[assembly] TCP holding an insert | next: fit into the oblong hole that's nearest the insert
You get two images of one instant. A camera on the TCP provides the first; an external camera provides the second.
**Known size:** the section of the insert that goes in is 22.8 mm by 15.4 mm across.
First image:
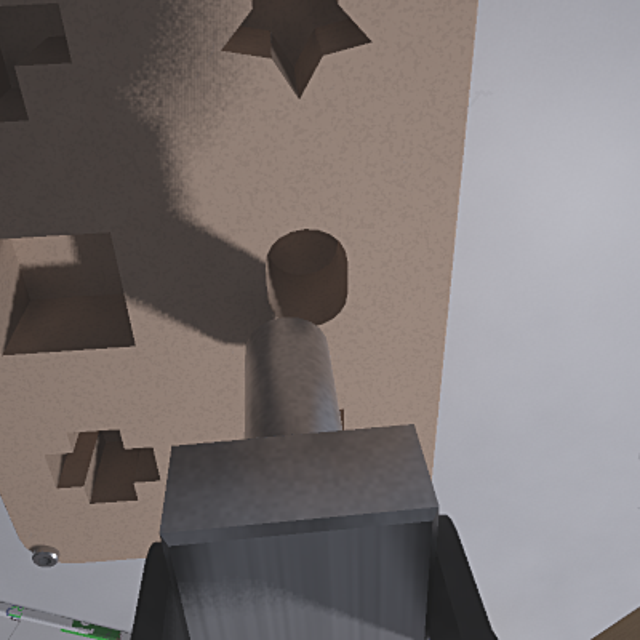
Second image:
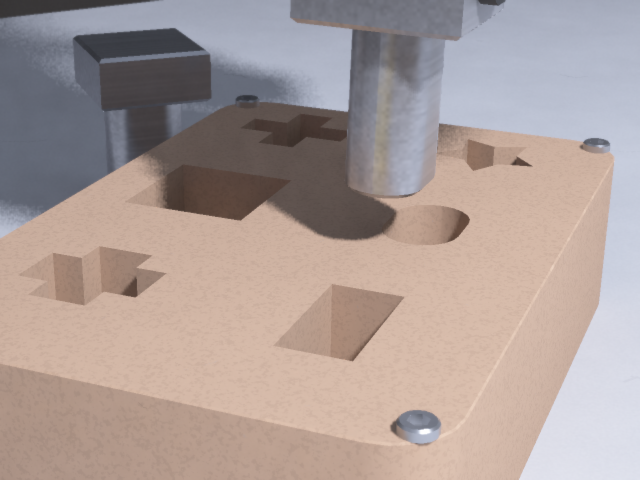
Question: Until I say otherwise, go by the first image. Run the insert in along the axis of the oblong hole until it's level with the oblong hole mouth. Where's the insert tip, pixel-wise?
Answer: [285, 323]
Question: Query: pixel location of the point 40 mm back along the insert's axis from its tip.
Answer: [303, 557]
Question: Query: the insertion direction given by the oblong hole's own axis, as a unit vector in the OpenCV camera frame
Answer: [-0.06, -0.51, 0.86]
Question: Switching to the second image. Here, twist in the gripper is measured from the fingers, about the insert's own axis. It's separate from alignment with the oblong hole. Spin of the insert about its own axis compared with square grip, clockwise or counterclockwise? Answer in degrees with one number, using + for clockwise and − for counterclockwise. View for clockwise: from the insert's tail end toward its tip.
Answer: 0.0
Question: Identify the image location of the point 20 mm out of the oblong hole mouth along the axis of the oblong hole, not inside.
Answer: [430, 131]
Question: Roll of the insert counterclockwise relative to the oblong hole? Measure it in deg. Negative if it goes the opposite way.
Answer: +0.5
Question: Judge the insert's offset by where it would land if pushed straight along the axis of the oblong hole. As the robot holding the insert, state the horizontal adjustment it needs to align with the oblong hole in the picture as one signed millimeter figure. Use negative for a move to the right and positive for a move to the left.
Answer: -7.6 mm
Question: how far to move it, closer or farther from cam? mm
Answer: farther, 8.6 mm
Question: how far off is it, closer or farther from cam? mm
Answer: closer, 8.6 mm
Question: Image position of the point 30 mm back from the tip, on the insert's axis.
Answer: [399, 30]
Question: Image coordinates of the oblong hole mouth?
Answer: [426, 224]
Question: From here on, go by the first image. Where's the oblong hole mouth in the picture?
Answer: [307, 280]
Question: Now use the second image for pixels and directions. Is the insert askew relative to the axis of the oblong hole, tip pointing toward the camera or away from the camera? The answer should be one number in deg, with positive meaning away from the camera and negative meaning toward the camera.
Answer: -1.8
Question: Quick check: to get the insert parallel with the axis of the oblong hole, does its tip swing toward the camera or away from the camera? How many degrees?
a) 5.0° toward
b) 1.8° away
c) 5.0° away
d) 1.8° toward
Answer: b
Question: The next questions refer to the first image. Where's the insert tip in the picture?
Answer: [288, 363]
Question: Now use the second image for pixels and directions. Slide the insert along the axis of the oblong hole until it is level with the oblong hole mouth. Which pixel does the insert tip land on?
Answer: [388, 238]
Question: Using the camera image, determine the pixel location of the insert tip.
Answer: [390, 182]
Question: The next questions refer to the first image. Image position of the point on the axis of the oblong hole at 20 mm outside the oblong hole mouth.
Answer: [314, 347]
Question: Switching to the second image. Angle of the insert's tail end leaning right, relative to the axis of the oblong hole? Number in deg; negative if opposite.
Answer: +1.3
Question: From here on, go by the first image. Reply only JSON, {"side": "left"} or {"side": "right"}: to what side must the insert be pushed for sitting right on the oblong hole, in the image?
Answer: {"side": "right"}
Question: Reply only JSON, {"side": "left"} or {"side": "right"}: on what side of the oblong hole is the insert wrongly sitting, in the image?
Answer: {"side": "left"}
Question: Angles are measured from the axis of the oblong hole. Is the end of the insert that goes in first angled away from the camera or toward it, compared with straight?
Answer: away
